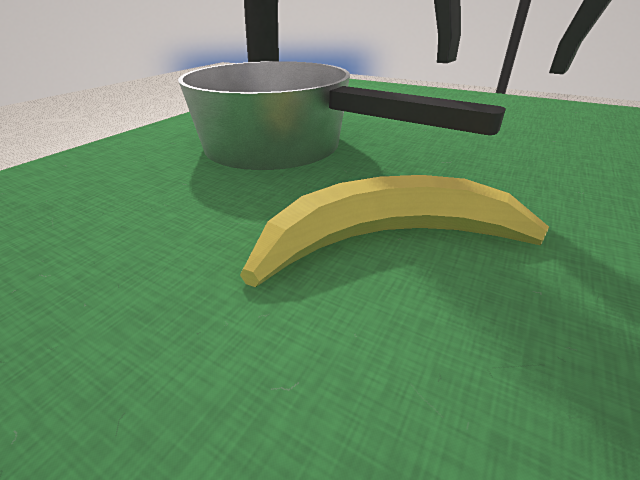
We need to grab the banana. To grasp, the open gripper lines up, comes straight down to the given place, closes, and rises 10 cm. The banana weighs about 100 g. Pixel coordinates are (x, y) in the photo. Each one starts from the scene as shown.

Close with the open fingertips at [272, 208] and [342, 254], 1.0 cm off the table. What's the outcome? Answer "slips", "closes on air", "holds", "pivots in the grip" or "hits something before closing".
holds

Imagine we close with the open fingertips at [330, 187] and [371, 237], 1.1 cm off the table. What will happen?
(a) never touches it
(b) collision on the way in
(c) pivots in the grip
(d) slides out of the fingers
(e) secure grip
e

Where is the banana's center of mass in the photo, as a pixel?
[388, 213]

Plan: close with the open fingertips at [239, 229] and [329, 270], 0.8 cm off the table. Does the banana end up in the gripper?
Yes.
